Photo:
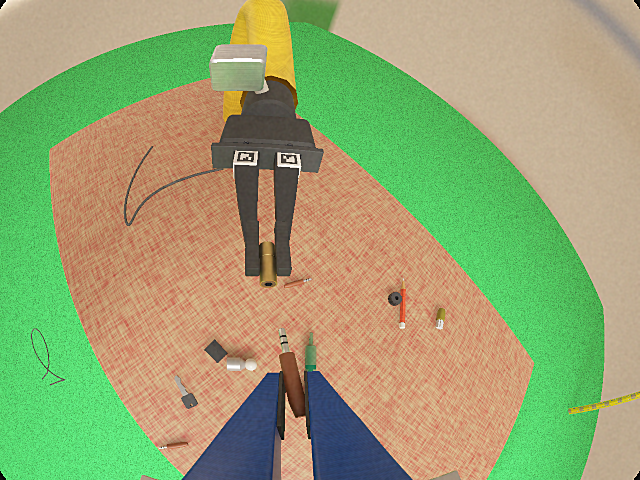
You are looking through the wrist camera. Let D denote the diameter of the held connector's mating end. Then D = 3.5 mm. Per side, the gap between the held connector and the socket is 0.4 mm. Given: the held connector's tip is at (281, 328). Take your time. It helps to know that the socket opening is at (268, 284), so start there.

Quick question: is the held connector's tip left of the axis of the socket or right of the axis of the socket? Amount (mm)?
5 mm right

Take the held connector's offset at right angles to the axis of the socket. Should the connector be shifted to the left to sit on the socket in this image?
Yes

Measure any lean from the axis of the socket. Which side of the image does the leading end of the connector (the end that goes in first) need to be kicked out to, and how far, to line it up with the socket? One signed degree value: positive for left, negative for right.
-5°

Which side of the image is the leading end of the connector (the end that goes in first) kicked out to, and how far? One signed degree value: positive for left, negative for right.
5°

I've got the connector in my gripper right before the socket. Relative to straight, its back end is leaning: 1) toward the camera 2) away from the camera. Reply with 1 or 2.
1

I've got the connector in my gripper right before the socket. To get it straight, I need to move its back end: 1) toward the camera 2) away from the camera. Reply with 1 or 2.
2

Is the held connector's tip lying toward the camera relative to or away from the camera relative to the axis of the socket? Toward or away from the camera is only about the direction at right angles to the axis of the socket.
away

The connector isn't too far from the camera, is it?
Yes, it is.

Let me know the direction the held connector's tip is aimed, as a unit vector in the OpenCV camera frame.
[-0.25, -0.67, 0.70]

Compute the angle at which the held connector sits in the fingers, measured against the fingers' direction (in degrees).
27

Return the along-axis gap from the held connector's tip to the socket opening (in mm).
23

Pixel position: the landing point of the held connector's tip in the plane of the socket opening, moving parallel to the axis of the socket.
(278, 287)
